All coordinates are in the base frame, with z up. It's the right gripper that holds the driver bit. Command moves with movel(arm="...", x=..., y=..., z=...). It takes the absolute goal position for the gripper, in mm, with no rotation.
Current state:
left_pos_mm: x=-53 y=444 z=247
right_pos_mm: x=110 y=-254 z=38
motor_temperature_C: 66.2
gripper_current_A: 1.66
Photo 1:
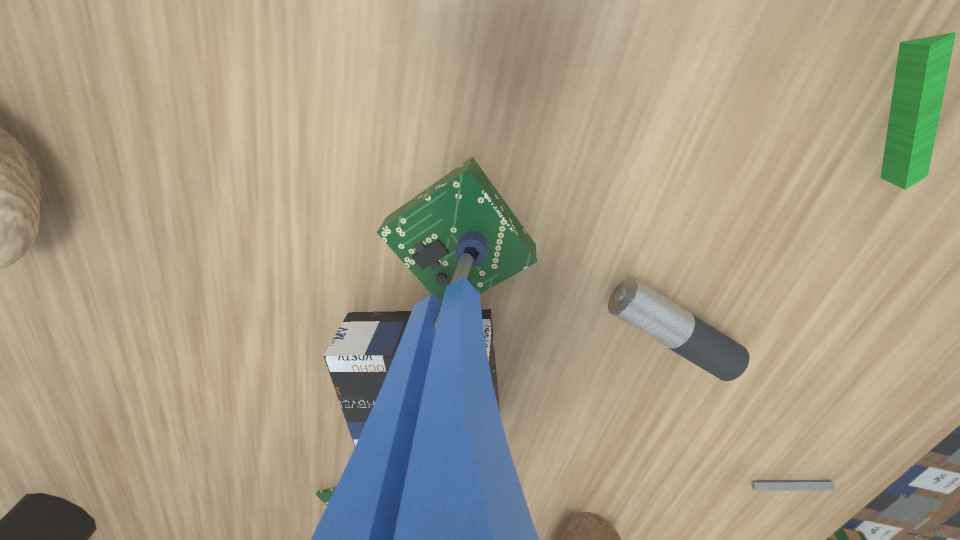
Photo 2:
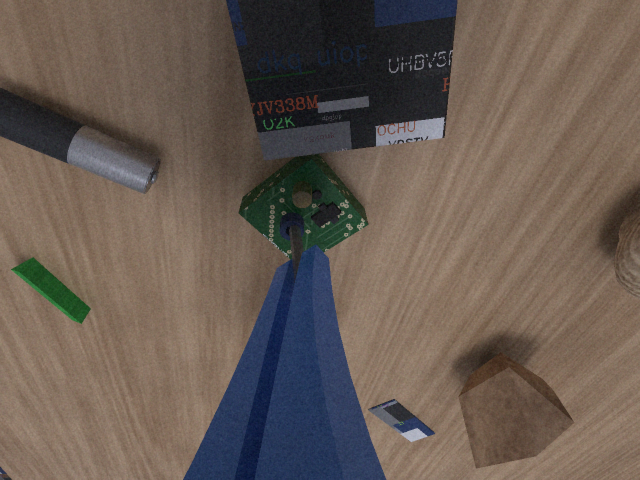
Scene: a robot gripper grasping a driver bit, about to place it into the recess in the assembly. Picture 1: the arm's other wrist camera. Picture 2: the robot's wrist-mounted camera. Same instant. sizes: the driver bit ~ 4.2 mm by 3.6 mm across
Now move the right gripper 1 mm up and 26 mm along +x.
movel(arm="right", x=136, y=-254, z=39)
